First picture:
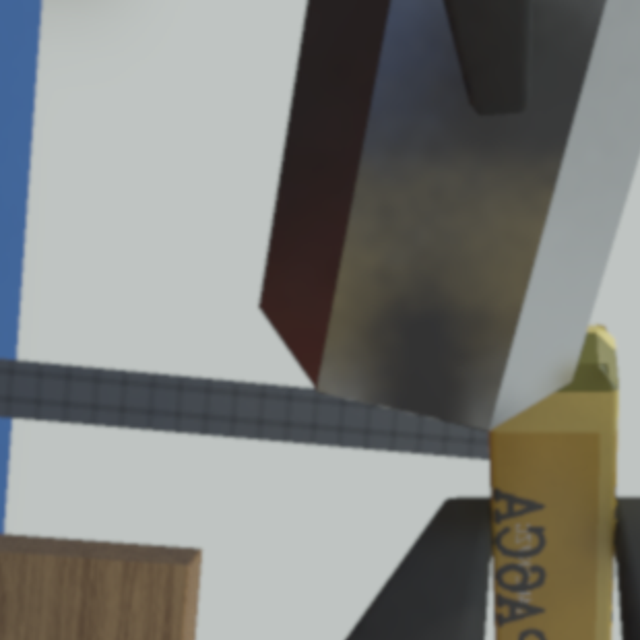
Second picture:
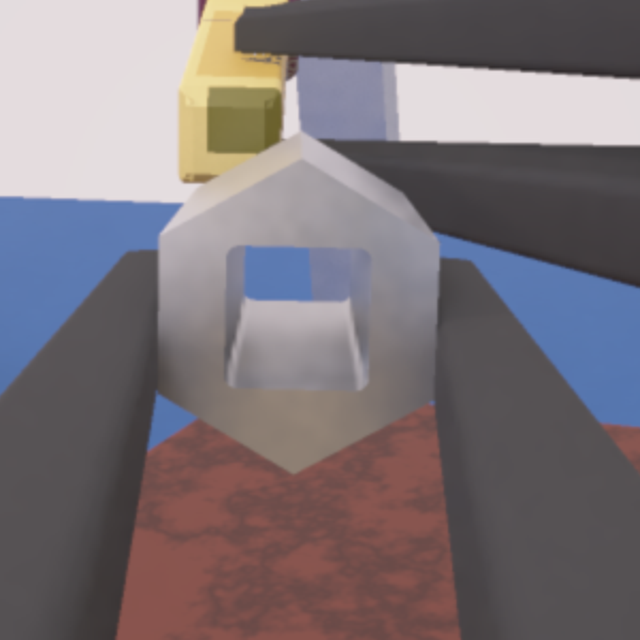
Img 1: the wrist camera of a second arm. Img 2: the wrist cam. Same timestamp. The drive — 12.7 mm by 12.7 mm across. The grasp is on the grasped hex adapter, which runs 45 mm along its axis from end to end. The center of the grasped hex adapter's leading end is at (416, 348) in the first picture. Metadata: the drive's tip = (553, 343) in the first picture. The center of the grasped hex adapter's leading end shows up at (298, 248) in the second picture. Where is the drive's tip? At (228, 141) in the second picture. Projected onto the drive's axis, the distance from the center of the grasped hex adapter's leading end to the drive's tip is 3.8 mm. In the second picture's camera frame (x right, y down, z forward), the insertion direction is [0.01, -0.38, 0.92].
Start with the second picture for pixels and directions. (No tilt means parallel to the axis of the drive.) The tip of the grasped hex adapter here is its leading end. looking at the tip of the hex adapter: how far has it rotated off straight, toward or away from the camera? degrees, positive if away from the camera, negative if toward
+15°
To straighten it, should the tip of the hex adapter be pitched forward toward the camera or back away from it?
The tip should be pitched forward toward the camera.
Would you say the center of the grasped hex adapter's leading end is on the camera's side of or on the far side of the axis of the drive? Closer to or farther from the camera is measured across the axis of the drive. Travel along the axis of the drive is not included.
Far side
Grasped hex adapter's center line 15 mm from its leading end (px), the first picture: (452, 193)
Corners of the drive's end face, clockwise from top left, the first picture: (501, 321), (604, 321), (608, 367), (498, 367)
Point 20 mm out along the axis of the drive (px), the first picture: (553, 142)
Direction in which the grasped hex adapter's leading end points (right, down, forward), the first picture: [-0.26, 0.83, 0.50]
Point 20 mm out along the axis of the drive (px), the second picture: (217, 199)
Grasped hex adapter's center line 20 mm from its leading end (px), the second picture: (297, 275)
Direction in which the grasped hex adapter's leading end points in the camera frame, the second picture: [0.00, -0.13, 0.99]
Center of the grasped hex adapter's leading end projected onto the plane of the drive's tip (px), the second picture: (298, 237)
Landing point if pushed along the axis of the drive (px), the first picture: (418, 385)
